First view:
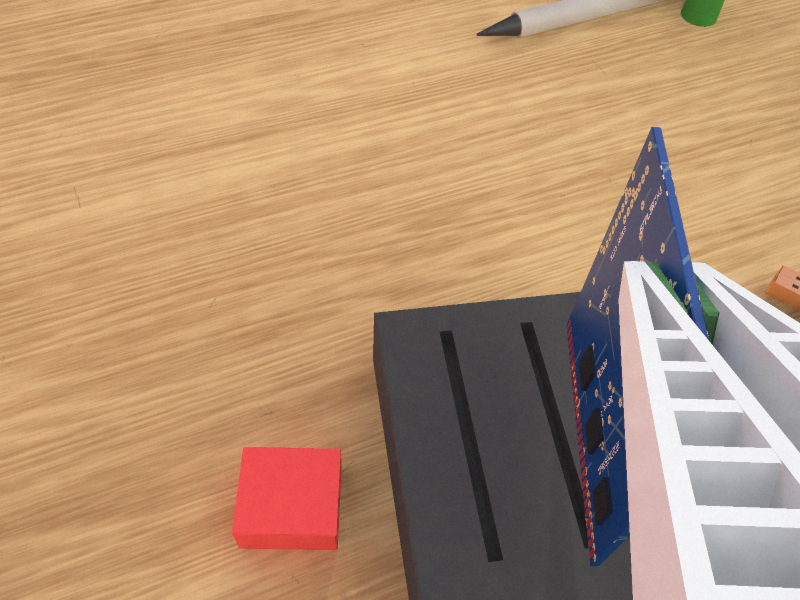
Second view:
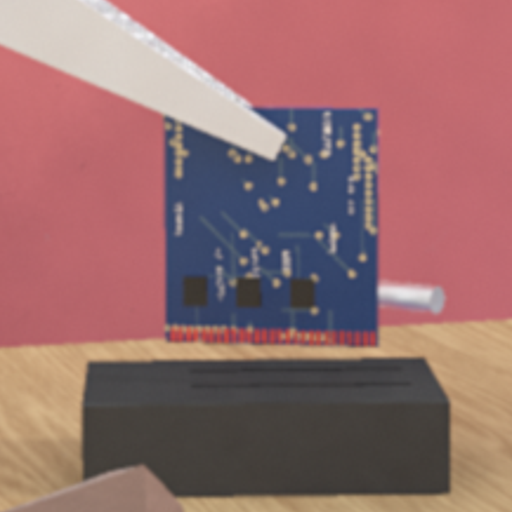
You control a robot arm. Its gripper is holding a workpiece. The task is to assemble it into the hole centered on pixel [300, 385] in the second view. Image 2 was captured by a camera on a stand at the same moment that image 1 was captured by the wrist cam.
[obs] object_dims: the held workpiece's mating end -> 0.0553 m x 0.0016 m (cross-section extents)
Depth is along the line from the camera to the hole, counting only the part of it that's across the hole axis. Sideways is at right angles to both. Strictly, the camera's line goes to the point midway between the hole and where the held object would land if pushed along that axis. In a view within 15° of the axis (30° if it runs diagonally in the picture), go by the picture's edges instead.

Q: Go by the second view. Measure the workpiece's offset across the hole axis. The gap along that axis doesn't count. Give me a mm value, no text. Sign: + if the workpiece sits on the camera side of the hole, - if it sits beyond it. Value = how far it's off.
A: 1.3
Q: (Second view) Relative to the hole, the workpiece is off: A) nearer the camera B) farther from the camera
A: A
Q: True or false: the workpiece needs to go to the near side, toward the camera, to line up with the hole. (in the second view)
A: False
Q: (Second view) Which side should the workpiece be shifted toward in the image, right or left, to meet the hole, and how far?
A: Right, 7.5 mm
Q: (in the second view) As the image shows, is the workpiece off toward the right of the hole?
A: No
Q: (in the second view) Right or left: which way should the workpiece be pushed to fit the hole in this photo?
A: It should be pushed to the right.
